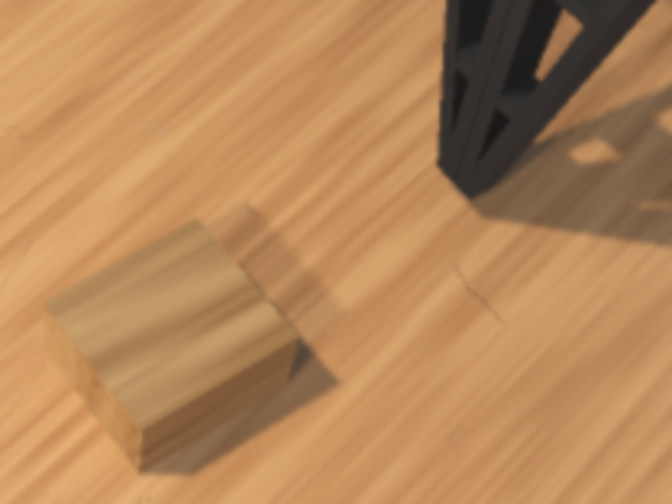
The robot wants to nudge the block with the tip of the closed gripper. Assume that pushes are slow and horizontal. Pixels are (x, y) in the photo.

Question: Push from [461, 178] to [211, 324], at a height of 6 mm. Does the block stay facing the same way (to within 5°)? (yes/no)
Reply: yes
